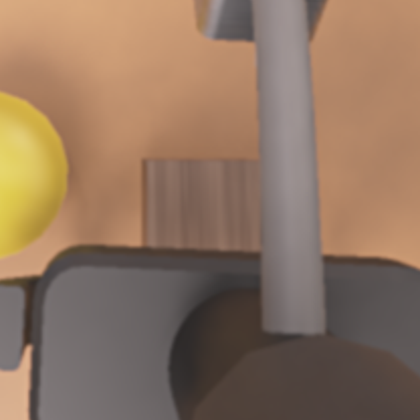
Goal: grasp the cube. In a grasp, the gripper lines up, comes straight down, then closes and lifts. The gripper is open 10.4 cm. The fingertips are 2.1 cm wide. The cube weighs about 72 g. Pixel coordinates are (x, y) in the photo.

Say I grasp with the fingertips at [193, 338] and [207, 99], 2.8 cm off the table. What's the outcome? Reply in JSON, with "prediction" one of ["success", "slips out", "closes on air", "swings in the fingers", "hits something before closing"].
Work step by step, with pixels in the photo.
Way in: clear.
The fingers overlap it by 2.1 cm from their tips.
Width at the pads: 5.0 cm
Once gripped, the pads press on it about 5° from head-on.
Weight: about 72 g
Center of mass: [199, 215], 0.0 cm horizontally from the middle of where it's gripped
The pads can hold that.
Answer: {"prediction": "success"}
